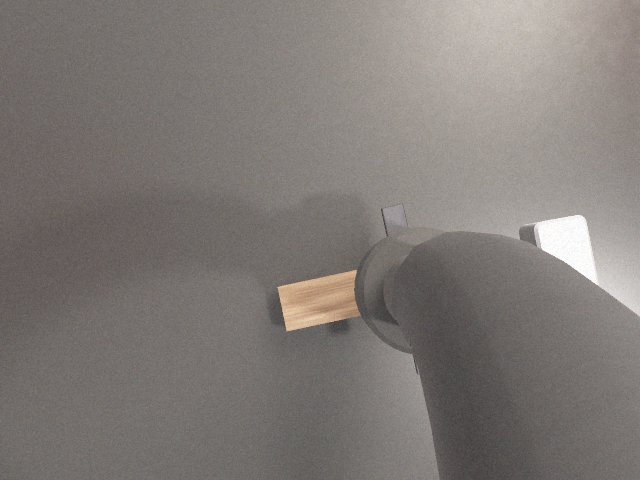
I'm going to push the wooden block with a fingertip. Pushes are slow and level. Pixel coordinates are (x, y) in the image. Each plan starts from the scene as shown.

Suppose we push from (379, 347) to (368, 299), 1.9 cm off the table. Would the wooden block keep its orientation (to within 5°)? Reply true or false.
false

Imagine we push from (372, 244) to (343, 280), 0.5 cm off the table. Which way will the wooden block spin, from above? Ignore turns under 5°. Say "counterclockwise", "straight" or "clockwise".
clockwise

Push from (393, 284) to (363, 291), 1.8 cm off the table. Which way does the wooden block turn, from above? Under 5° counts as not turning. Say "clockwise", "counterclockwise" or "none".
none

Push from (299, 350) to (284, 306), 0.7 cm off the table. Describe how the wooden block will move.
It slides, and turns clockwise by about 30° (seen from above).

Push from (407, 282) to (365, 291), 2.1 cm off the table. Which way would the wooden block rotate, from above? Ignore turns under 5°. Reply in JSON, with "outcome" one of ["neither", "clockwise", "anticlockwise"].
{"outcome": "neither"}

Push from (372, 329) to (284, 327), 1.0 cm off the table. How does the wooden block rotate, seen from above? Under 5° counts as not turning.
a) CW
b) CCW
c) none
a

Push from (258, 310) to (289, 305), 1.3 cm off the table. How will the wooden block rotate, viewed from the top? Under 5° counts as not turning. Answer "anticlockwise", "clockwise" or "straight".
straight

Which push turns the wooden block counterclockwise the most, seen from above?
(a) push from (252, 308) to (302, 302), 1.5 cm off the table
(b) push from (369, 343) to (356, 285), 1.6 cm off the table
(b)

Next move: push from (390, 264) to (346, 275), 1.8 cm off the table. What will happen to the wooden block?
It slides, and turns counterclockwise by about 5° (seen from above).

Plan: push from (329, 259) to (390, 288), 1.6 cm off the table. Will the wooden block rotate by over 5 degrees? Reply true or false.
true

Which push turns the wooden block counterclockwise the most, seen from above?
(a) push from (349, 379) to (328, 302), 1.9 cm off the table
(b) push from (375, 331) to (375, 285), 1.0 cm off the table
(b)
